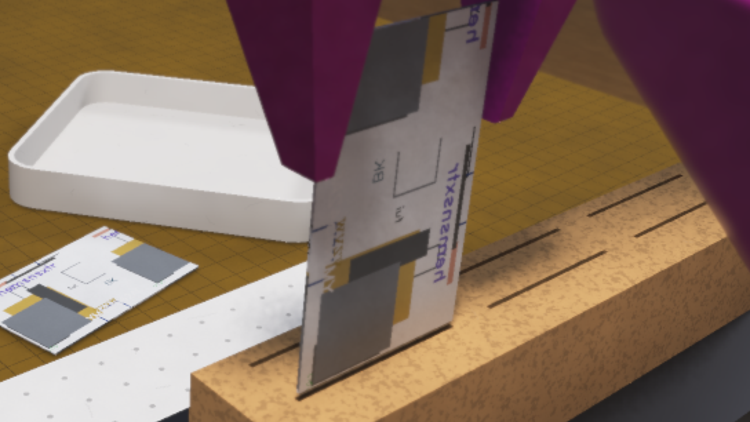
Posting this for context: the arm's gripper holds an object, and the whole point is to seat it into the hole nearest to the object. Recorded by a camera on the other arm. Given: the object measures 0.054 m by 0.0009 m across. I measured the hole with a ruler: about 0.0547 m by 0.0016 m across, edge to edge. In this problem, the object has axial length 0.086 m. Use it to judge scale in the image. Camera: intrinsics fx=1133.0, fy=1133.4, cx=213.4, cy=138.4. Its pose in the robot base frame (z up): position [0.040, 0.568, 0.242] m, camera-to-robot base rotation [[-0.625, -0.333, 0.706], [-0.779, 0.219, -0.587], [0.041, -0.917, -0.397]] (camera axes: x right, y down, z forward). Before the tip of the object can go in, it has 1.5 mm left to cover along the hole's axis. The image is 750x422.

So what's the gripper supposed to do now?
It's lined up and straight, so slide it straight in.

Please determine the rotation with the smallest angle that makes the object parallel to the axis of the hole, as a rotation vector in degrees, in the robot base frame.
[0, 0, 0]

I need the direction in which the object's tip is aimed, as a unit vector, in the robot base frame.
[0.00, 0.00, -1.00]

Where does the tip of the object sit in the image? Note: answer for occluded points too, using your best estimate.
(378, 354)

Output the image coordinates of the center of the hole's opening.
(378, 360)

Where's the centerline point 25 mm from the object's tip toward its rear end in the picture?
(388, 265)

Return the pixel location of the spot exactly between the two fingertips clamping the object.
(403, 143)

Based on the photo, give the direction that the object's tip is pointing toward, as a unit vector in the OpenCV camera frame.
[-0.04, 0.92, 0.40]

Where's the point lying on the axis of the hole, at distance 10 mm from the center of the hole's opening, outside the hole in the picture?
(382, 325)

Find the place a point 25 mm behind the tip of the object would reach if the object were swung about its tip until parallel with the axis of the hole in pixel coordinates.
(388, 265)

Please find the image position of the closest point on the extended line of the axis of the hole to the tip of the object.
(379, 355)

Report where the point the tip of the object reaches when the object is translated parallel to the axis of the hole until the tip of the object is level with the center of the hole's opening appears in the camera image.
(377, 360)
